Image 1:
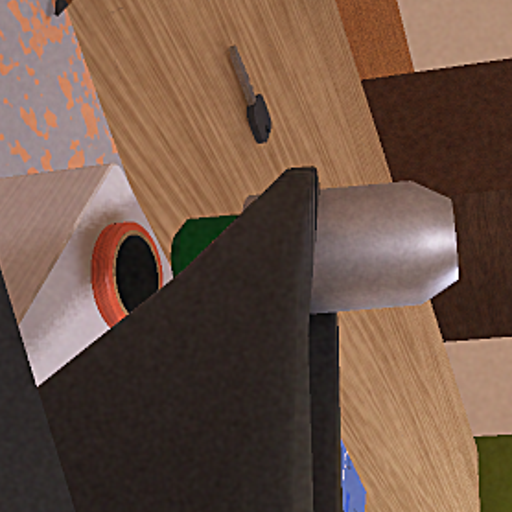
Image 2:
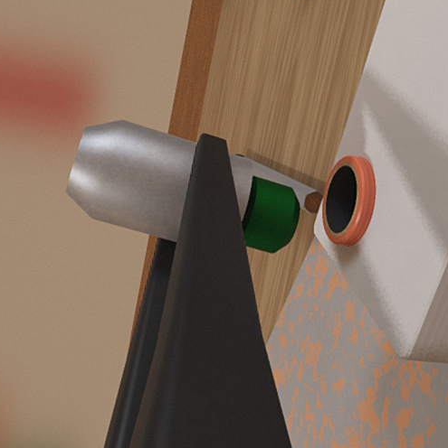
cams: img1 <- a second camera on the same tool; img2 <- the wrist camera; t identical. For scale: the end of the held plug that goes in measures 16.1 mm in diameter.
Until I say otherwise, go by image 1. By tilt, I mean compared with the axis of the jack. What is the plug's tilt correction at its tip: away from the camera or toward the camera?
The tip needs 8° away from the camera.
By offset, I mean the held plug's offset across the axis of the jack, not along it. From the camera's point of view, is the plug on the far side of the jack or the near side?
The near side
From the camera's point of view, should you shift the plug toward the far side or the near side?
The far side
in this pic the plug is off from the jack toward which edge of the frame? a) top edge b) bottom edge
a
